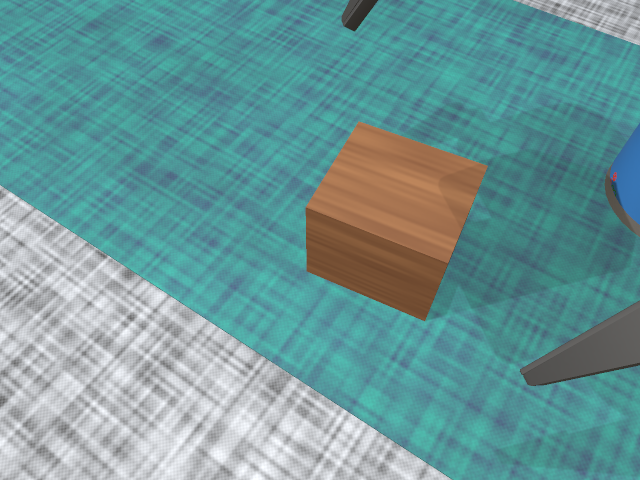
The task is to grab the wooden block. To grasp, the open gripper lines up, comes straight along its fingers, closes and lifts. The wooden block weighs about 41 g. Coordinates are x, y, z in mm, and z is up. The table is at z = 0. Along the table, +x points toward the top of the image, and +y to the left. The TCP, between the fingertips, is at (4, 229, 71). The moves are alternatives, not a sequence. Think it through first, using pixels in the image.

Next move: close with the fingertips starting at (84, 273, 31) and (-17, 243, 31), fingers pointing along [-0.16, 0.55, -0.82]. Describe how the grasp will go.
Open fingertips: (264, 70) and (352, 316)
Their height above the table: 31 mm
Way in: clear.
The fingers overlap it by 10 mm from their tips.
They meet a corner or a slope.
That's too steep for friction to hold.
Answer: It slips out as the fingers close.

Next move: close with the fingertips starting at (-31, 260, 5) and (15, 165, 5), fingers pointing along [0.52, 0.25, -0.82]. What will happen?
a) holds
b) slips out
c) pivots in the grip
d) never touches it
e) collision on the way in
Open fingertips: (289, 395) and (566, 265)
Their height above the table: 5 mm
Way in: clear.
Between the pads: nothing. They close 4 mm to the side of it.
Answer: d
